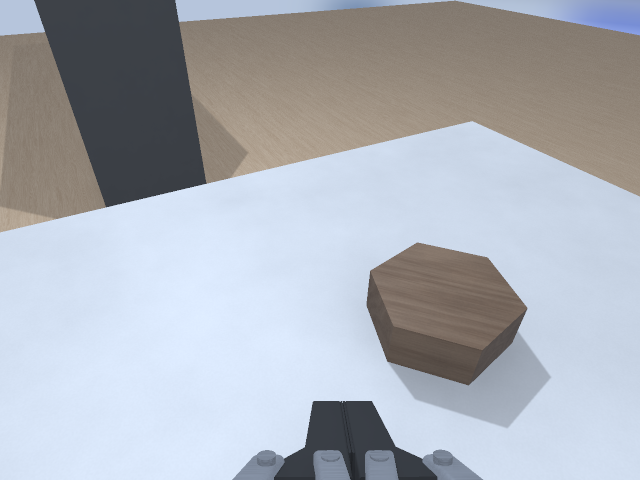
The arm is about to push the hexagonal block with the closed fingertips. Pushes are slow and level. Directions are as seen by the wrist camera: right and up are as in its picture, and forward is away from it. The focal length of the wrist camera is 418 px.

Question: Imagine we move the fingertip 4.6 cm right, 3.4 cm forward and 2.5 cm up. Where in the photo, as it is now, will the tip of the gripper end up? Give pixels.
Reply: (450, 320)

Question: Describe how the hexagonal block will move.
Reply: It slides, and turns counterclockwise by about 20° (seen from above).

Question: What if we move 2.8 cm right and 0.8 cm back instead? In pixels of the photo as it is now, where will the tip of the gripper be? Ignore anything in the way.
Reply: (432, 425)

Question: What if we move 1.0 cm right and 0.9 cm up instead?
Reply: (374, 388)
